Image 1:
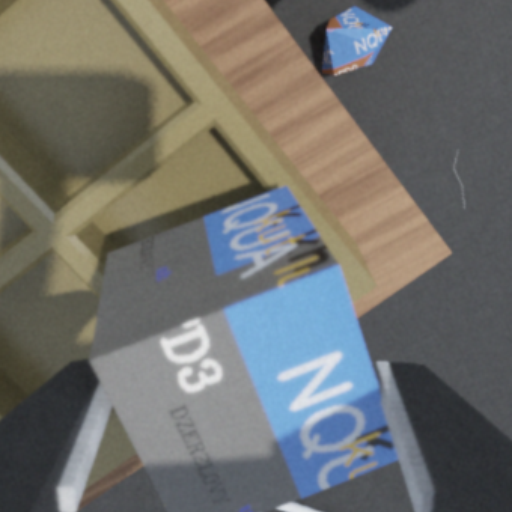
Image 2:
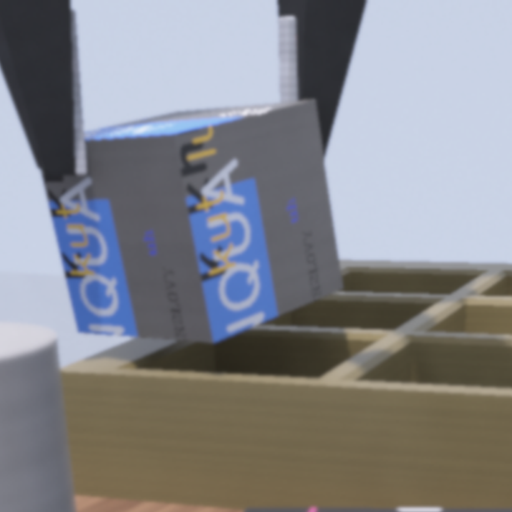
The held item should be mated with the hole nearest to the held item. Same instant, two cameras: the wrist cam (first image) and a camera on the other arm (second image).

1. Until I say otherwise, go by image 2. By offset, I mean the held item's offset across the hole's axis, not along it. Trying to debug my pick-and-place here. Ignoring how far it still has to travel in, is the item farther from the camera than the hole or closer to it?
Farther
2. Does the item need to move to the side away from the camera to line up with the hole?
No
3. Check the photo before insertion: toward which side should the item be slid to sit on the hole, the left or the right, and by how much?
The right, 10.0 mm
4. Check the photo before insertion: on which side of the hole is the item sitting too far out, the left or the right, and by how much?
The left, 10.0 mm
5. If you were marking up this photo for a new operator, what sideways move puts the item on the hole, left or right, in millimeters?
Right, 10.0 mm
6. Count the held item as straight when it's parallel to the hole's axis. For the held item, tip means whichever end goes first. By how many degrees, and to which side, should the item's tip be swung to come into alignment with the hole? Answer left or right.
7 degrees, left
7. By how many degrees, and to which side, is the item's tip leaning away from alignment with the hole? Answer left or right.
7 degrees, right
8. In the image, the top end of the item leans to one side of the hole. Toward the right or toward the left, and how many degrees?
Toward the left, 7°
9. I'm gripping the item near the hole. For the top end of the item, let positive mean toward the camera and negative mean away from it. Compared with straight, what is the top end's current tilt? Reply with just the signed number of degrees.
3
